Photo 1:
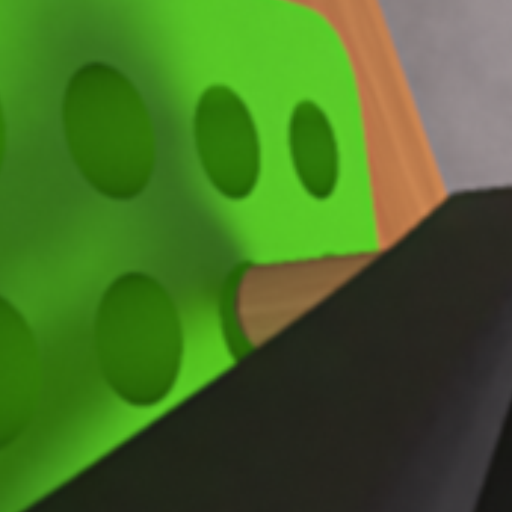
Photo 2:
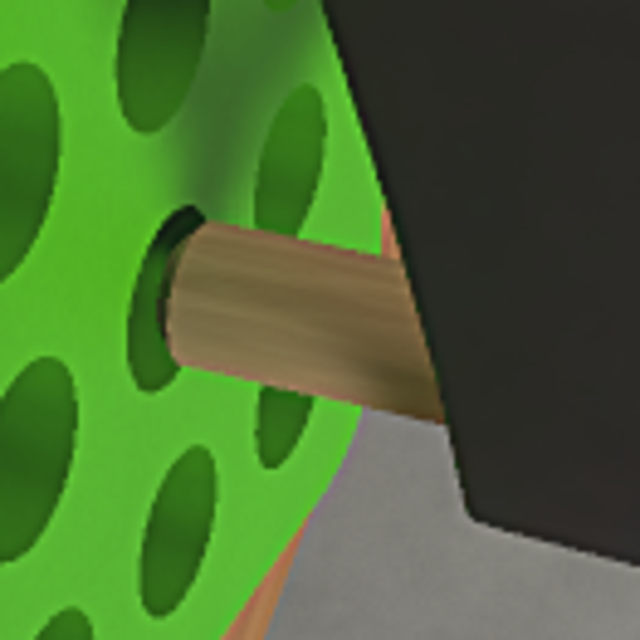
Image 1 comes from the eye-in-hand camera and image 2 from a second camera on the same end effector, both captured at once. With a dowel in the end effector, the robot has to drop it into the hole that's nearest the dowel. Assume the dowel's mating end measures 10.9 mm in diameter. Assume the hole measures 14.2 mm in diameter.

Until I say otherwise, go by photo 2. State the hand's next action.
It's lined up and straight, so guide it straight in.
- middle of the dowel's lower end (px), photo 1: (251, 309)
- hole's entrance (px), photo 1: (253, 317)
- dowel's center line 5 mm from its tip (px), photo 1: (291, 305)
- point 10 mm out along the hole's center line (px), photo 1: (332, 309)
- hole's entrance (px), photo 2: (170, 299)
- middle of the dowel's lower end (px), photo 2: (179, 289)
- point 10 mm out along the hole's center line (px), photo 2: (296, 328)
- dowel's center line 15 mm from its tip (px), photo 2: (369, 330)
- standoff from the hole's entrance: 0 mm
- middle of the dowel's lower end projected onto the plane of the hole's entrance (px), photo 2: (176, 288)
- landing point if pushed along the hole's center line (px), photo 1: (250, 309)
